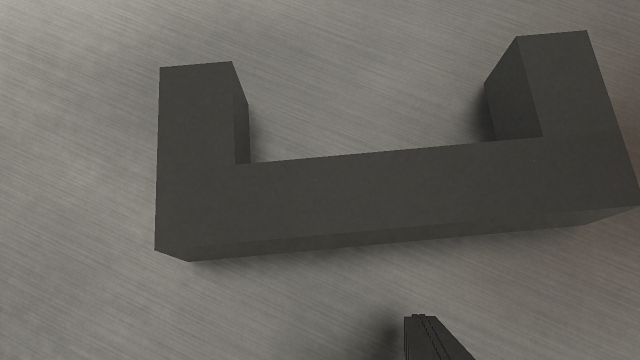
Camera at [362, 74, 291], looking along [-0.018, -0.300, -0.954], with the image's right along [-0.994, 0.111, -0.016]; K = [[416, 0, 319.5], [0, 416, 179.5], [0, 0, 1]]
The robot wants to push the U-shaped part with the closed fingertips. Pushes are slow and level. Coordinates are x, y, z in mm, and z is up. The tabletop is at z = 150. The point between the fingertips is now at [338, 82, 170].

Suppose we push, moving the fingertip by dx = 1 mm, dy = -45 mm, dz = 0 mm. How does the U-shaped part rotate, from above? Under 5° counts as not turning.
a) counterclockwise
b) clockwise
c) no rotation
c
